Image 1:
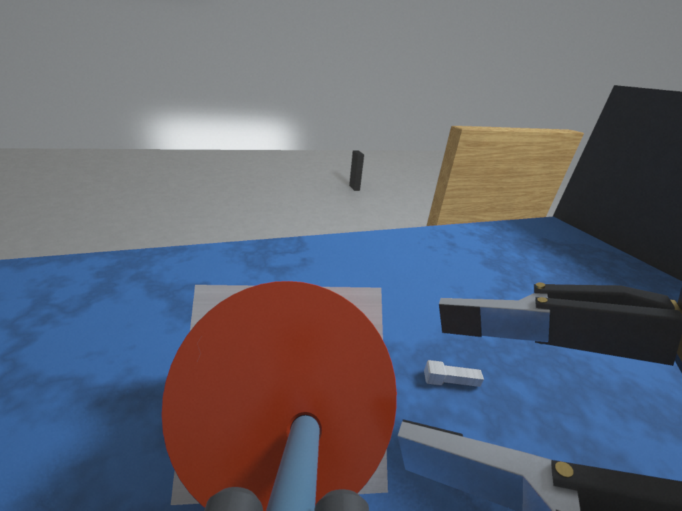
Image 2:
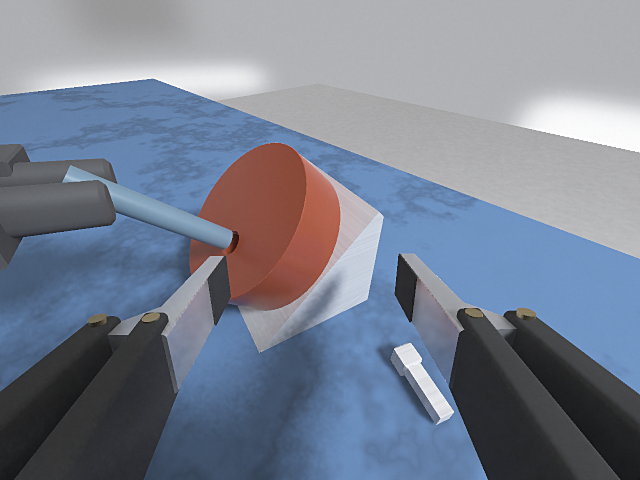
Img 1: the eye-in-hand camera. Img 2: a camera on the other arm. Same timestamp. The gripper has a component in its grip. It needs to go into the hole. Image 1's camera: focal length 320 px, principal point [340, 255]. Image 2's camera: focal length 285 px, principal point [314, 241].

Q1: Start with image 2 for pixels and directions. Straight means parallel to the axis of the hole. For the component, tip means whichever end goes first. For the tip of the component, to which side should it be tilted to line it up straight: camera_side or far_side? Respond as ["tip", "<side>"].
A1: ["tip", "far_side"]
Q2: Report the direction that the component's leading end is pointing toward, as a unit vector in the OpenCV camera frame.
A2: [0.67, 0.33, 0.66]
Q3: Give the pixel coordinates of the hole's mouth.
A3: [230, 242]
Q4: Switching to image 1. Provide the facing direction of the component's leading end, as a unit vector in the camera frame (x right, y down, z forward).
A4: [-0.04, 0.17, 0.98]
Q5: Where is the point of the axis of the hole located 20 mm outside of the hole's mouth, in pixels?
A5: [304, 445]
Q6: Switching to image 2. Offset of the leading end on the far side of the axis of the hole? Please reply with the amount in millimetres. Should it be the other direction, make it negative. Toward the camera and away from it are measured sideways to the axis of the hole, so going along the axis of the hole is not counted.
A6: -1
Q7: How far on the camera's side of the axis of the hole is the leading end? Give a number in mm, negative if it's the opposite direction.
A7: 1
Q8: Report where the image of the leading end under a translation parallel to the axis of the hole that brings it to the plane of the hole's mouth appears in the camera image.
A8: [231, 241]
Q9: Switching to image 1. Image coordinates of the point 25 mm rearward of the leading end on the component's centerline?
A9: [300, 456]
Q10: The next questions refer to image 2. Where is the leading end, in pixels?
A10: [226, 239]
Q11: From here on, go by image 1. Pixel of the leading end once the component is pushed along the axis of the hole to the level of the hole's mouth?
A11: [304, 428]
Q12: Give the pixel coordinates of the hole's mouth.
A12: [304, 430]
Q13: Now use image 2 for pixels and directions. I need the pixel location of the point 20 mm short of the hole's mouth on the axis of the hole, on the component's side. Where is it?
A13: [201, 230]
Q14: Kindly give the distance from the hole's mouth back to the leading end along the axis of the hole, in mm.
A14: 4
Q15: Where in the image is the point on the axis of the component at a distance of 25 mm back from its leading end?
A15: [186, 224]
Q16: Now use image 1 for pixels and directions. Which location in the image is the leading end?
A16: [305, 430]
